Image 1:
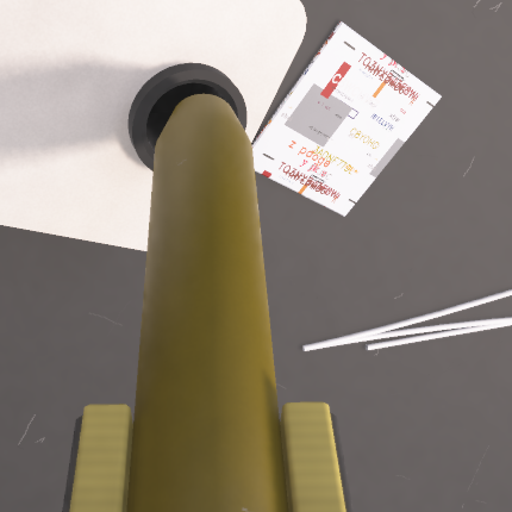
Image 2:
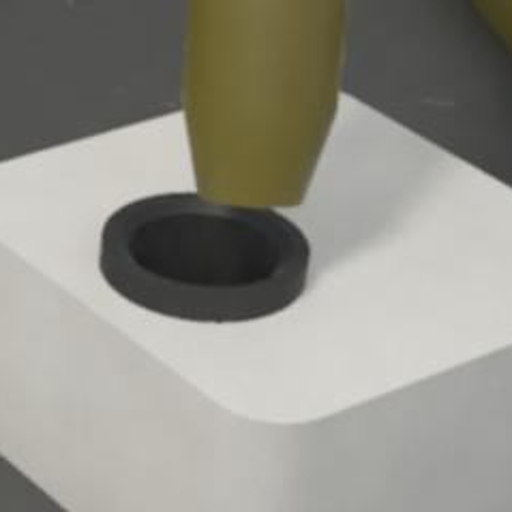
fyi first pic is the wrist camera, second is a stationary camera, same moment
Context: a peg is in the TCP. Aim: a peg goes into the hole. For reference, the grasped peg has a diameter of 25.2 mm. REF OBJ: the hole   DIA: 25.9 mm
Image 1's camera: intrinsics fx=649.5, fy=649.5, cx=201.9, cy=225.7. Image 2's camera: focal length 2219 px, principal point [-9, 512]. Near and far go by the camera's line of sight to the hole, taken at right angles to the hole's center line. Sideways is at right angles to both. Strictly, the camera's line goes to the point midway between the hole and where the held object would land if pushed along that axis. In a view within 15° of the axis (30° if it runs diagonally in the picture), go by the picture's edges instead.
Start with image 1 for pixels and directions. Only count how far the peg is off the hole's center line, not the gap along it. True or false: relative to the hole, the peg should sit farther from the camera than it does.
True
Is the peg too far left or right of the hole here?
right
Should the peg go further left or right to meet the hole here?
left
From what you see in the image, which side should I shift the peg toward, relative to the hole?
The left
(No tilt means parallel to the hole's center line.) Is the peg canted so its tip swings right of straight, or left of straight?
Right
